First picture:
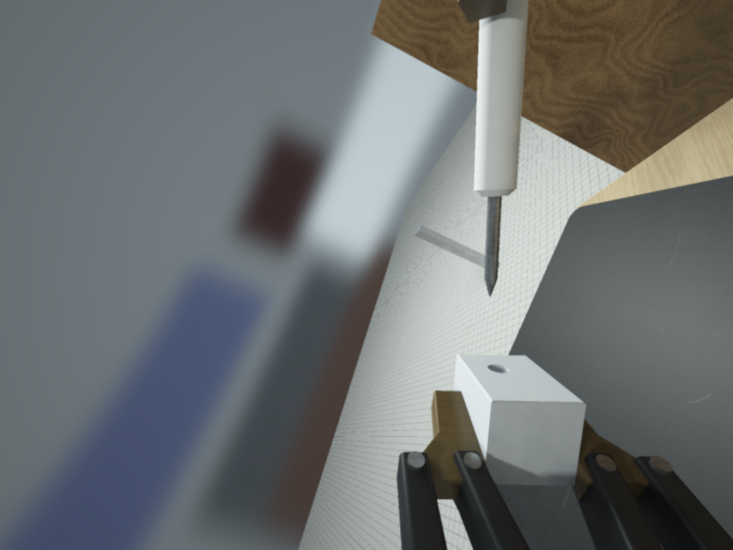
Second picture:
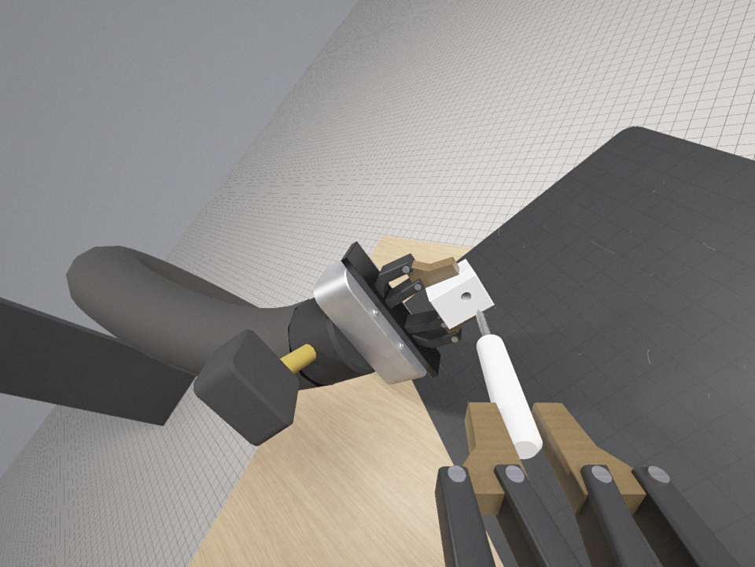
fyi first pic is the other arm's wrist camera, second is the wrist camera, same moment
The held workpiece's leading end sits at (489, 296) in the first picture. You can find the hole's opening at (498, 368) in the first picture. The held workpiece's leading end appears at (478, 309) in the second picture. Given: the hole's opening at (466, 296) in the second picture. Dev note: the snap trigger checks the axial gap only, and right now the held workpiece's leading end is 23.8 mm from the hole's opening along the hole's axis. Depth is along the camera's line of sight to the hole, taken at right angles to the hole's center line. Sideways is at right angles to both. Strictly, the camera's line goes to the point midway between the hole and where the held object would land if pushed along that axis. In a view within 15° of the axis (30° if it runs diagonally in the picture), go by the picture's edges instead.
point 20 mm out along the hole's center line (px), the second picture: (475, 313)
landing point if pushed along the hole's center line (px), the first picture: (483, 365)
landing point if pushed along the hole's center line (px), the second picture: (467, 290)

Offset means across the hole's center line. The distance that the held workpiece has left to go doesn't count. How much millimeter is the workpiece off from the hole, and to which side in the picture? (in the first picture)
4.5 mm to the left

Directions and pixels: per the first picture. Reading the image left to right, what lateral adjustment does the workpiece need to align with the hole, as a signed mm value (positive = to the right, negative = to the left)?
+4.5 mm
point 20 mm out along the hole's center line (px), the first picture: (503, 310)

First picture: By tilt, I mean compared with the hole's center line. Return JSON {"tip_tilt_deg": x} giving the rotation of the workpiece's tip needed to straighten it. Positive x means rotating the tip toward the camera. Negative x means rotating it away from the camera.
{"tip_tilt_deg": 7}

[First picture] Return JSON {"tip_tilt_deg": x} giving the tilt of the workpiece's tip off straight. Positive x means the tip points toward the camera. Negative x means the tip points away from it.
{"tip_tilt_deg": -7}
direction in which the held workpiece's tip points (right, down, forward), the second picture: [0.11, -0.42, 0.90]
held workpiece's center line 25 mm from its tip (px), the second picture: (486, 334)
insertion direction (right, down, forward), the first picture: [-0.03, 0.99, 0.15]

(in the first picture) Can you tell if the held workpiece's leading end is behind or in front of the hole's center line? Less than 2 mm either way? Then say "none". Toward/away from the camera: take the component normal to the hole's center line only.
none
